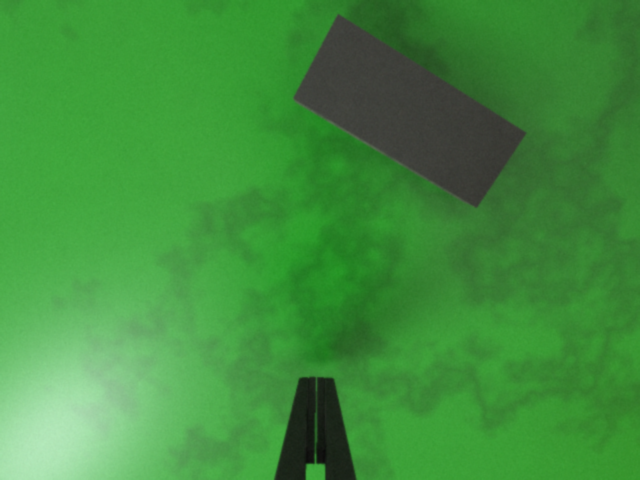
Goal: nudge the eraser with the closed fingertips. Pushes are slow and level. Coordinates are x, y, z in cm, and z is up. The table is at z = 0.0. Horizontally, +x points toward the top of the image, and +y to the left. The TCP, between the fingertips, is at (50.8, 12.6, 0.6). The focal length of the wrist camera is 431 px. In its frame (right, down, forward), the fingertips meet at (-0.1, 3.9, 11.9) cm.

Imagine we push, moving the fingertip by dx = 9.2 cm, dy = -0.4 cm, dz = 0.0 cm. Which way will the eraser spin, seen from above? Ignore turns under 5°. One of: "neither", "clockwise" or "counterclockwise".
clockwise
